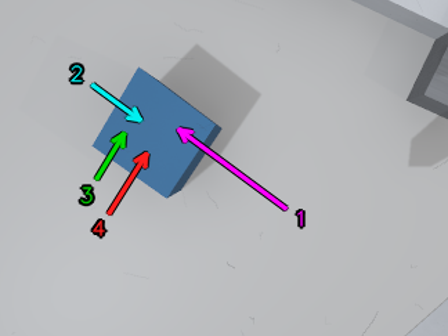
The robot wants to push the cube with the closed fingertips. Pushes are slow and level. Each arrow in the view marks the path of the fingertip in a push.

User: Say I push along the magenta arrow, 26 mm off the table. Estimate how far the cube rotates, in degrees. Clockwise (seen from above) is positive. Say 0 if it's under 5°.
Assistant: -28
